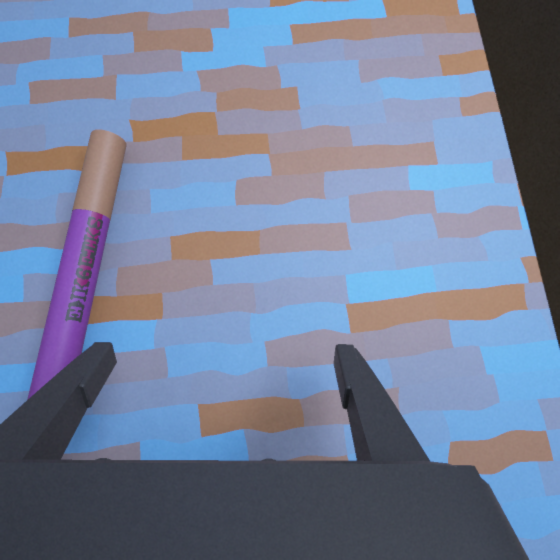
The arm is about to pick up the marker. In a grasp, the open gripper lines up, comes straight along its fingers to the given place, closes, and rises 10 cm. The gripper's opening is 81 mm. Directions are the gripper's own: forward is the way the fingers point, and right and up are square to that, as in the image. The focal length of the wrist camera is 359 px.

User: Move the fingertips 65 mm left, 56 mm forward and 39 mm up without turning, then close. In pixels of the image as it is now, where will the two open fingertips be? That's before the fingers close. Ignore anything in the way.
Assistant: [1, 202] and [181, 205]

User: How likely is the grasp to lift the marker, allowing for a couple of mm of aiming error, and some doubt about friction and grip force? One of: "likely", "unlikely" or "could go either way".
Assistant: could go either way

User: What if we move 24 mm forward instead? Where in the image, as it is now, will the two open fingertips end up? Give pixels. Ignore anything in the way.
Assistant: [137, 315] and [326, 317]

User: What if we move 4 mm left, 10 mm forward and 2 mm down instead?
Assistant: [116, 340] and [320, 342]

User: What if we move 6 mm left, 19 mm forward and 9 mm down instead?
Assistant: [122, 340] and [311, 341]

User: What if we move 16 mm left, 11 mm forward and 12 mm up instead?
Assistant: [78, 307] and [291, 310]

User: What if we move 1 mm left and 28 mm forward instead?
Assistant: [138, 310] and [323, 312]

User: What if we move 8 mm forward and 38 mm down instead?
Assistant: [139, 407] and [323, 408]
